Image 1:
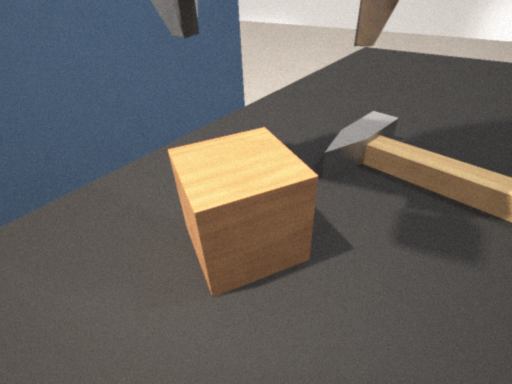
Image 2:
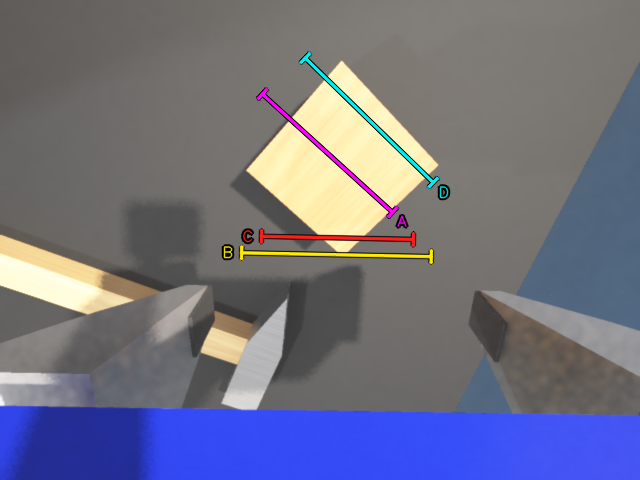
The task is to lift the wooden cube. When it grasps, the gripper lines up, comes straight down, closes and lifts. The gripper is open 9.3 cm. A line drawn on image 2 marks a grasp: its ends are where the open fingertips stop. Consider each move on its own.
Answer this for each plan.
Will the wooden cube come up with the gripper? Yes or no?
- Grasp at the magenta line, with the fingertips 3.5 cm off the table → Yes
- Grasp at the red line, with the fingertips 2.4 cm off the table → No
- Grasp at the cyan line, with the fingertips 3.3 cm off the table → Yes
